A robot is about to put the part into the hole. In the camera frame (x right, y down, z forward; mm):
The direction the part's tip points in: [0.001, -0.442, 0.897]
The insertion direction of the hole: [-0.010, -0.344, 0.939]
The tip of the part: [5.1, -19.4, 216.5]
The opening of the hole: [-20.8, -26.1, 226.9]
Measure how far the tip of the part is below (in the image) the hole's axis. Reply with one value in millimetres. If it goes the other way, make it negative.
+2.7
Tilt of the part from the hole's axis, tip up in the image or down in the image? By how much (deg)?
Up, 6°
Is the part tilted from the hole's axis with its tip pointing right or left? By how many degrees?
Right, 1°
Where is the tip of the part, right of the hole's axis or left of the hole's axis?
Right
